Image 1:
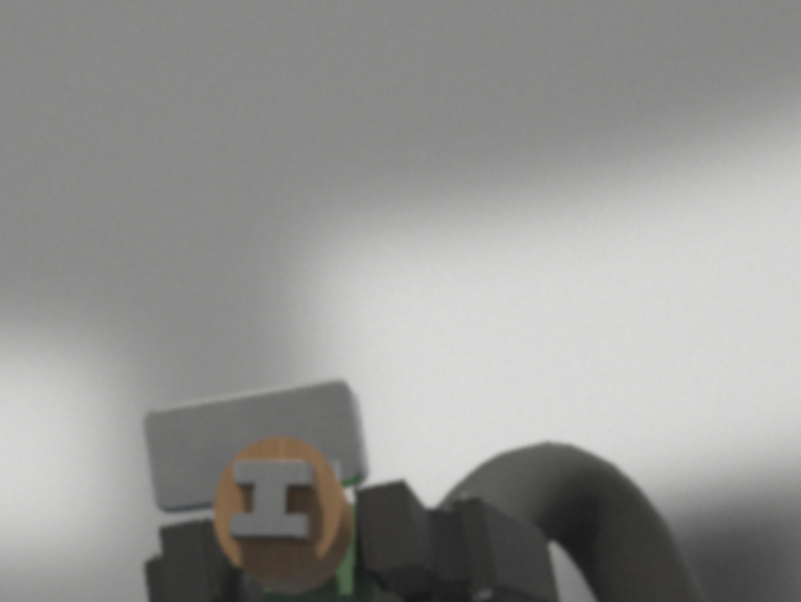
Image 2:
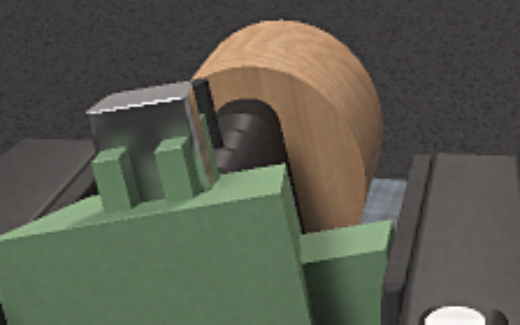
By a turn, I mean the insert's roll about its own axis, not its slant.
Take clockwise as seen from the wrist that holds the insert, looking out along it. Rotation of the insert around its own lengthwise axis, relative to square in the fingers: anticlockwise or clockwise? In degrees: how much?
12.1 deg anticlockwise
